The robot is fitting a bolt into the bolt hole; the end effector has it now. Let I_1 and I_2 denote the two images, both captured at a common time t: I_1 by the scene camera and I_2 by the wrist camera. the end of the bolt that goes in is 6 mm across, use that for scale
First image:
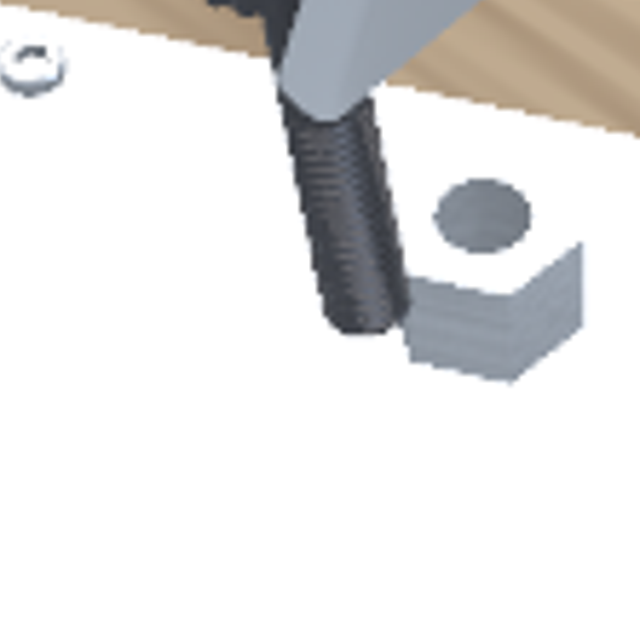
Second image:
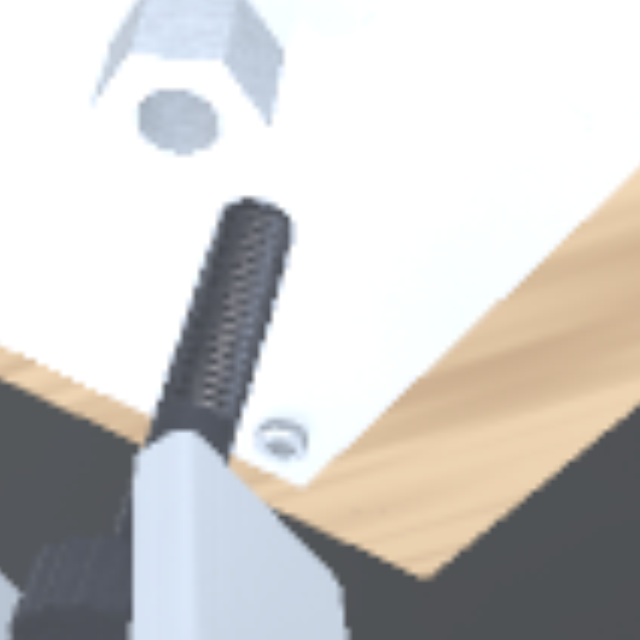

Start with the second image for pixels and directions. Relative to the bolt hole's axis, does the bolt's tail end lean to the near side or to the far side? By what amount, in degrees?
6 degrees to the far side
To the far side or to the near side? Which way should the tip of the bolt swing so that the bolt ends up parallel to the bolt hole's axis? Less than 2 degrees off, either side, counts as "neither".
far side
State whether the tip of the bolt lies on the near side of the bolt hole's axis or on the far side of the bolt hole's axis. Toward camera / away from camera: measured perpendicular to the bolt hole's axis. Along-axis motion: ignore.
far side
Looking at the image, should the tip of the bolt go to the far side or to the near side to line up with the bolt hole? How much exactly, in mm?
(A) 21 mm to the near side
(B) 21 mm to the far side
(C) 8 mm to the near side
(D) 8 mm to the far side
C
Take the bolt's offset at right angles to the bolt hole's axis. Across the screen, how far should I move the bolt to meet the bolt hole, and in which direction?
7 mm to the left
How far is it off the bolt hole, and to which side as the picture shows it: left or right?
7 mm to the right
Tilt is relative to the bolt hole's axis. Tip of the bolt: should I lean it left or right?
Left.
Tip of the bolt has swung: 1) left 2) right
2
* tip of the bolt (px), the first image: [367, 306]
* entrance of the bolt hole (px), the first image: [482, 216]
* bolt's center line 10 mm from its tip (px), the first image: [345, 197]
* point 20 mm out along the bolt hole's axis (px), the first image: [478, 10]
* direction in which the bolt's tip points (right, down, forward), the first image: [0.14, 0.77, 0.62]
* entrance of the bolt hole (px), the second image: [178, 122]
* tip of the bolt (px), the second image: [257, 222]
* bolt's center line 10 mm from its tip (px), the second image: [226, 324]
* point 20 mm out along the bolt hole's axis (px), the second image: [128, 320]
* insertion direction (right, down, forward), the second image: [0.16, -0.59, 0.79]
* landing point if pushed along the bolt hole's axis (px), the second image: [258, 218]
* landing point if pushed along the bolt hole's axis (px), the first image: [367, 311]
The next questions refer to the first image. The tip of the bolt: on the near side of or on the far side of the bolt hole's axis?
near side
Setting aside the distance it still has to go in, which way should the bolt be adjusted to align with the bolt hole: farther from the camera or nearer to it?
Farther
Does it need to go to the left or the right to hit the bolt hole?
right
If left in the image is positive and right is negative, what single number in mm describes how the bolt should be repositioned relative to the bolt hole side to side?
-8 mm
